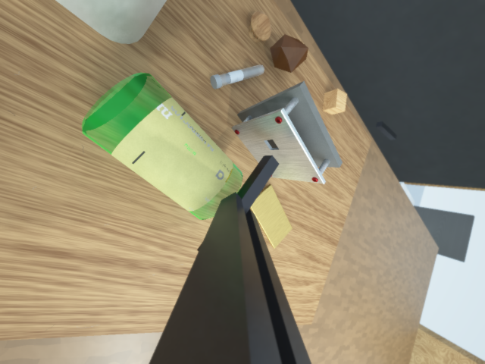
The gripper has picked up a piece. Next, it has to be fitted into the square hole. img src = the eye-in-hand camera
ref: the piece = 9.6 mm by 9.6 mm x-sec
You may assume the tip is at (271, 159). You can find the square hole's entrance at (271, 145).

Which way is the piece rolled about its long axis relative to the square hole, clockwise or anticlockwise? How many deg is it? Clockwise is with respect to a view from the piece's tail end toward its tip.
Hard to tell from this view: somewhere between 10° clockwise and 27° anticlockwise. A closer look or another angle would help.
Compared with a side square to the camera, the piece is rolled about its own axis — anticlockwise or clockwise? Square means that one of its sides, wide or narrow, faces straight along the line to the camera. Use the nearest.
clockwise
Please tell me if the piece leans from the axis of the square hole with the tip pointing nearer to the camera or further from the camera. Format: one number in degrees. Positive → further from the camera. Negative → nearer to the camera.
-1
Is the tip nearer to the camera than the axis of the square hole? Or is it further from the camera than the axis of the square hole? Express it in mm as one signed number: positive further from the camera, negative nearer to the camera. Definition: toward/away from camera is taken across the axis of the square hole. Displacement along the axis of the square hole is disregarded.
-8.5
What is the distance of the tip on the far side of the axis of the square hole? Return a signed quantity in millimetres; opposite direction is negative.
-8.5
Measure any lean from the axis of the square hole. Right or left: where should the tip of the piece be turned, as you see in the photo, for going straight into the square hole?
right
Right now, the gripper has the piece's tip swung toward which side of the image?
Left
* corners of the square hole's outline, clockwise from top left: (263, 140), (272, 139), (279, 149), (270, 150)
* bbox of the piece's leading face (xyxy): [263, 155, 279, 164]
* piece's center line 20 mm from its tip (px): (257, 180)
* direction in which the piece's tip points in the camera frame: [0.57, -0.78, 0.27]
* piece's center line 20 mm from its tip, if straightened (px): (256, 179)
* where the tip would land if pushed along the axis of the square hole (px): (282, 145)
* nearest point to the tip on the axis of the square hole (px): (260, 158)
